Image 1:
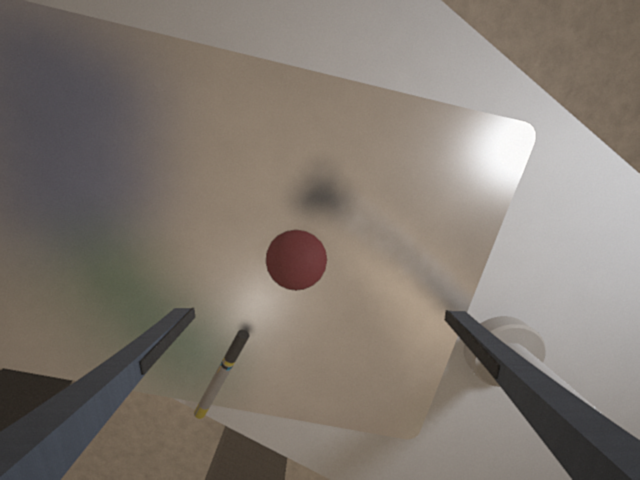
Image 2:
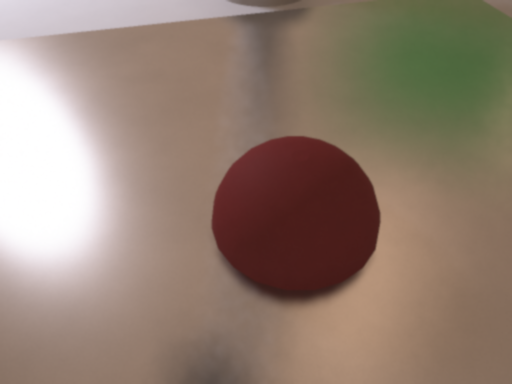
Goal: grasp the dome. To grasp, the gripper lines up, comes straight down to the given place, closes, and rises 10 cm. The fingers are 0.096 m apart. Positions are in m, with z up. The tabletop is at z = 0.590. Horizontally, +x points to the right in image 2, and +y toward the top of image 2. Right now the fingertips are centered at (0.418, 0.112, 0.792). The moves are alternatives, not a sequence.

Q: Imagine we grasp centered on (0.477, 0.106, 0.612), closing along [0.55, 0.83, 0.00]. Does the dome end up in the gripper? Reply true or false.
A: false

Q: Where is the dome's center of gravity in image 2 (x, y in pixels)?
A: (296, 197)

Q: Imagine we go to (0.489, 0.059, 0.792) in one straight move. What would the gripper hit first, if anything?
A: Nothing

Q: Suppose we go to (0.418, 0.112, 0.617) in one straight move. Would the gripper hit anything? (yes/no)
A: no
